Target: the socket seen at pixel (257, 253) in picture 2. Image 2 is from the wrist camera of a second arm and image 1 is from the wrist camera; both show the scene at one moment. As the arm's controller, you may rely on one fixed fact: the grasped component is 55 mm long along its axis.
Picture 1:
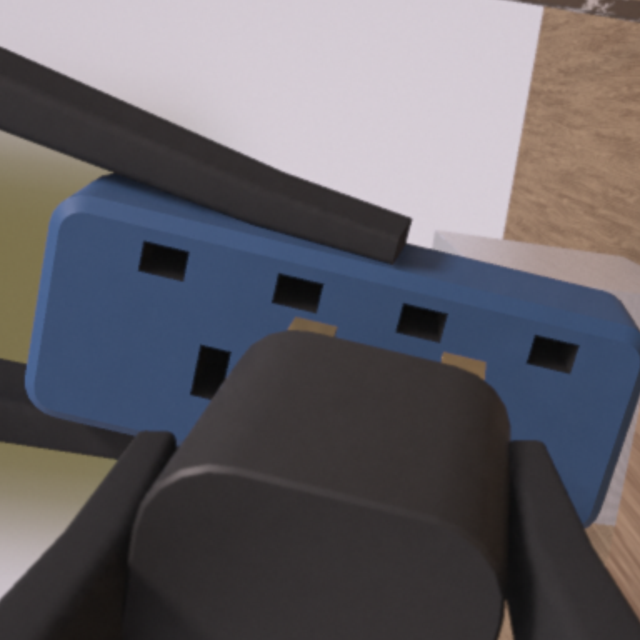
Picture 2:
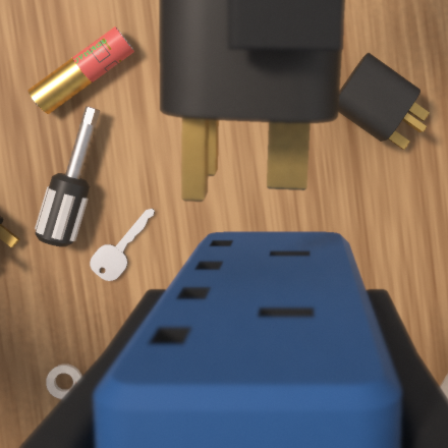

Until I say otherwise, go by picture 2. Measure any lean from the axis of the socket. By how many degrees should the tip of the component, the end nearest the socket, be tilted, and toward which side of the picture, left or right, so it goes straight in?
2° to the right
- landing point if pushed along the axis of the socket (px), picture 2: (250, 271)
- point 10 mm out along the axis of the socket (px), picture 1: (475, 415)
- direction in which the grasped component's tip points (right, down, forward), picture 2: [-0.05, 0.97, 0.25]
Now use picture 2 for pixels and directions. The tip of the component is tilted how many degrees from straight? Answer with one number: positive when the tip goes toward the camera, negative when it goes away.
-6°
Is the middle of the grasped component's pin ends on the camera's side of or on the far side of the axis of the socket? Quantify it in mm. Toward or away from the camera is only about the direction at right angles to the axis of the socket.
camera's side, 16.0 mm
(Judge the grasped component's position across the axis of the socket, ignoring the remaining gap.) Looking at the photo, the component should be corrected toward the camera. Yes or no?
No
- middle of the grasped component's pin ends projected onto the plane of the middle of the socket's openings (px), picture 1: (377, 366)
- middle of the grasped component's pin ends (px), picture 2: (249, 186)
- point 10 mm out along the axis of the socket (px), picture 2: (256, 210)
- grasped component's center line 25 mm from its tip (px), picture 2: (252, 59)
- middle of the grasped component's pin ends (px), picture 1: (374, 408)
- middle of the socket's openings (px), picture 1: (472, 391)
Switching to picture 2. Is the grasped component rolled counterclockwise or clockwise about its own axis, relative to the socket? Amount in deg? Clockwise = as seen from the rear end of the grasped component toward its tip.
counterclockwise, 2°
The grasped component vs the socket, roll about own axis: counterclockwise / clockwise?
counterclockwise
